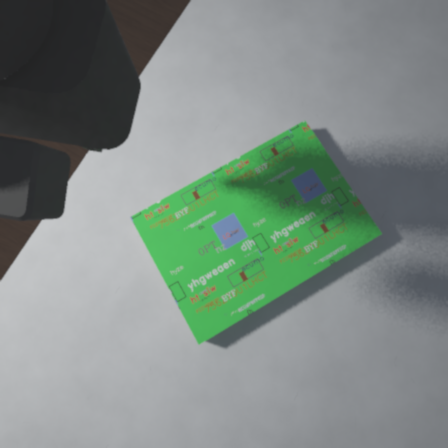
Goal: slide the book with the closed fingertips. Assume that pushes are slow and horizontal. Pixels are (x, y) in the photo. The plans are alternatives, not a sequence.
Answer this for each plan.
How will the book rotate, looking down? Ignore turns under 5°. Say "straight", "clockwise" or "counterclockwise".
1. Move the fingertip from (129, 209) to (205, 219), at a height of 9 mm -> counterclockwise
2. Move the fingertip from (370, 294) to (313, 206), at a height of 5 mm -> counterclockwise
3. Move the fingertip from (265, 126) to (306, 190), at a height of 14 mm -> clockwise
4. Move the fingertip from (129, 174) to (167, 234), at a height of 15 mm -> counterclockwise
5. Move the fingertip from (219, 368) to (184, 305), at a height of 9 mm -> clockwise
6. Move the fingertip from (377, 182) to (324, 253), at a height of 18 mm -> clockwise
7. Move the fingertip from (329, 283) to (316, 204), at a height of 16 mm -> counterclockwise
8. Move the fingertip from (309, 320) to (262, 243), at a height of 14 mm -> straight
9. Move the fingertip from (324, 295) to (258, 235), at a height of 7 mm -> straight
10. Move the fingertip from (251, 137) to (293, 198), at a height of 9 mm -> clockwise
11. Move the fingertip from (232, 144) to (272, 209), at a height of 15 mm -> clockwise
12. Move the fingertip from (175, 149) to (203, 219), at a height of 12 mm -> counterclockwise
